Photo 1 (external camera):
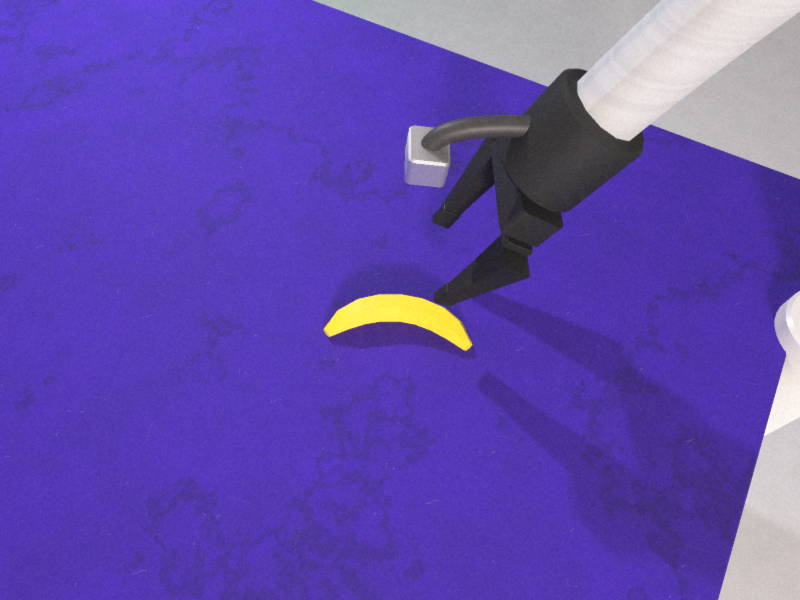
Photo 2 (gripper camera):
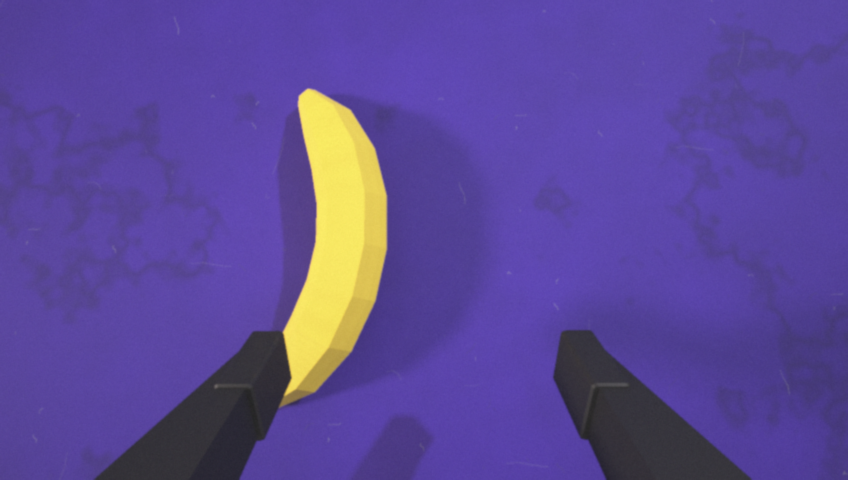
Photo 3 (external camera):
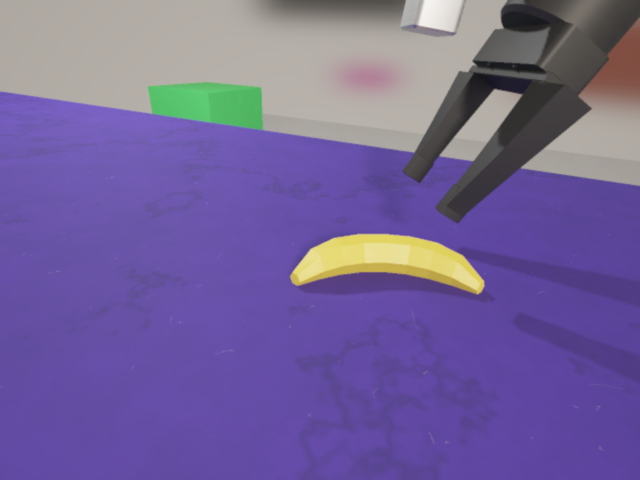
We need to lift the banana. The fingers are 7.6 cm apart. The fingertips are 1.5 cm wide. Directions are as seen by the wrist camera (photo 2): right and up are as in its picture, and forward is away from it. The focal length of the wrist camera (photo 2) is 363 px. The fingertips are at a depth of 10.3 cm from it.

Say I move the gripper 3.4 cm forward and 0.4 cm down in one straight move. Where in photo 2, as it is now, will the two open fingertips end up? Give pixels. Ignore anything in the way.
[321, 338] and [523, 338]

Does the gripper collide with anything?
Yes.

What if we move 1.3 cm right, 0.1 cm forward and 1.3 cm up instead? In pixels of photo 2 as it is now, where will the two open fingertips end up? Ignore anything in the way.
[334, 310] and [600, 309]

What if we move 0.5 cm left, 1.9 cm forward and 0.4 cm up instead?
[294, 326] and [519, 326]

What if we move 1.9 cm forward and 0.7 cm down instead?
[310, 357] and [535, 357]

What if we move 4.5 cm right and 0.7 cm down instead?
[448, 380] and [715, 379]

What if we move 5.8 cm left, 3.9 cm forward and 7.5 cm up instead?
[177, 131] and [371, 131]

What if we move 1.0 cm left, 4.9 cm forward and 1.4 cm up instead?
[307, 283] and [488, 283]
